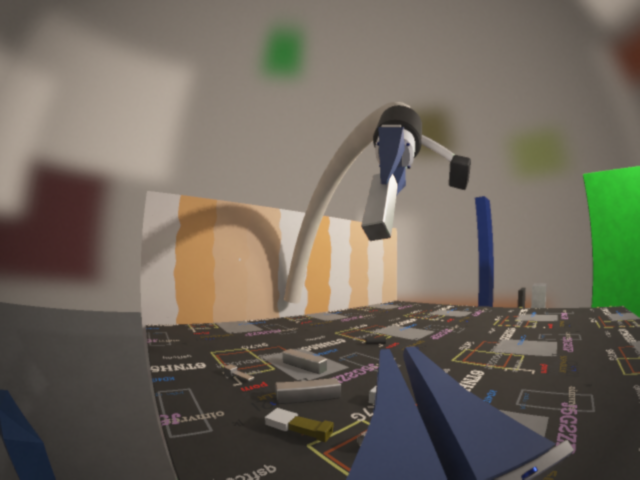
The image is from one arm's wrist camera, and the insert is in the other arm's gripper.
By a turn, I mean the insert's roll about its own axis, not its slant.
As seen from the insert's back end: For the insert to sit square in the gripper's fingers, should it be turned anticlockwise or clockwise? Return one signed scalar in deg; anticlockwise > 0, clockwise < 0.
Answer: 17
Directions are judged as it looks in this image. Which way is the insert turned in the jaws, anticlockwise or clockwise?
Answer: anticlockwise
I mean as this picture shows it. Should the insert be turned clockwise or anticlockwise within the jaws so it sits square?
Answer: clockwise
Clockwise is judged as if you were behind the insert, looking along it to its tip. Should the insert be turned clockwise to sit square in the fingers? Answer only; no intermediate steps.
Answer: no
